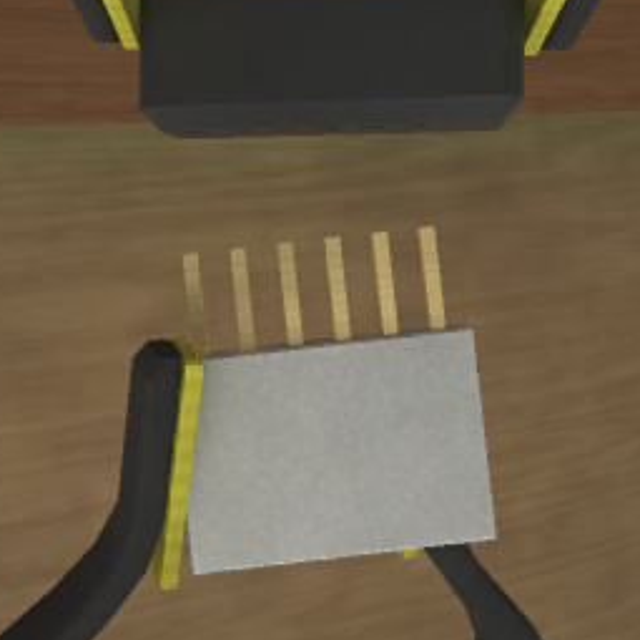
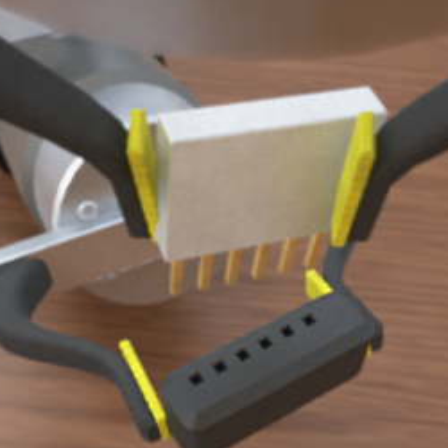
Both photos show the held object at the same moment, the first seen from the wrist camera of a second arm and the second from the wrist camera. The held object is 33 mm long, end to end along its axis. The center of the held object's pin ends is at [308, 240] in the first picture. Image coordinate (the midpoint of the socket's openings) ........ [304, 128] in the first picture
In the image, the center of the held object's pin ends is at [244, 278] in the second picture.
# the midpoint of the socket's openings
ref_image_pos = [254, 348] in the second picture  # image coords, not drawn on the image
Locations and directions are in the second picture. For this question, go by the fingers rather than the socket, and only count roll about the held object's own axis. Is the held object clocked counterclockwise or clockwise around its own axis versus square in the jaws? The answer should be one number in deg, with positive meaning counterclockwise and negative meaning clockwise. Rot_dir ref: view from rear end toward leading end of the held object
22
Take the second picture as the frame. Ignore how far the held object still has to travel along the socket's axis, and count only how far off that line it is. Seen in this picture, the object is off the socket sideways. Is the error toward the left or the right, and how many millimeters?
Toward the left, 2.7 mm
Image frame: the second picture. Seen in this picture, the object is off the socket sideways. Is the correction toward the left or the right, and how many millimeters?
Toward the right, 2.7 mm
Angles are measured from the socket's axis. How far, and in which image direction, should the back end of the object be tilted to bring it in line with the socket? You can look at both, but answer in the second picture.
6° to the left
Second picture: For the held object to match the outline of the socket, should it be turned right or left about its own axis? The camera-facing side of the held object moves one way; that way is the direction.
right
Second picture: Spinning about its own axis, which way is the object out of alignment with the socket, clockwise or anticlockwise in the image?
It's out clockwise.
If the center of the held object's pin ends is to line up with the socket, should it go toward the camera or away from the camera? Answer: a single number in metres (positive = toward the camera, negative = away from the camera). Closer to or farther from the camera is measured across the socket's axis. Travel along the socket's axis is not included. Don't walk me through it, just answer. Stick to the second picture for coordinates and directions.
0.0060
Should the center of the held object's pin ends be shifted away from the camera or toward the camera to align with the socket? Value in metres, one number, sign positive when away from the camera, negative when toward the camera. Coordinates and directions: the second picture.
-0.0060
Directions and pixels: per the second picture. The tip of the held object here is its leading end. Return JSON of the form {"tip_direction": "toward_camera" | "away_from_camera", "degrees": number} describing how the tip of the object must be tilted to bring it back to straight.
{"tip_direction": "away_from_camera", "degrees": 2}
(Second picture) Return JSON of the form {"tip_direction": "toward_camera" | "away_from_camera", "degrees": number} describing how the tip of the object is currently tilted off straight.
{"tip_direction": "toward_camera", "degrees": 2}
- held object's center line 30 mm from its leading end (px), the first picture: [339, 521]
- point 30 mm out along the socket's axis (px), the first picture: [305, 393]
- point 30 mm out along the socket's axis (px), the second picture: [263, 234]
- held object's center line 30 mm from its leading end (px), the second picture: [272, 130]
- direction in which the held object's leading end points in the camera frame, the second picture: [-0.10, 0.53, 0.84]
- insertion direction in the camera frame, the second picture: [0.01, 0.51, 0.86]
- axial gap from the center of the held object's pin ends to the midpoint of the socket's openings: 0.0128 m
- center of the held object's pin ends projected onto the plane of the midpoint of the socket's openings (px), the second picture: [241, 321]
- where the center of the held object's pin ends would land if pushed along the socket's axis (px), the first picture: [307, 120]
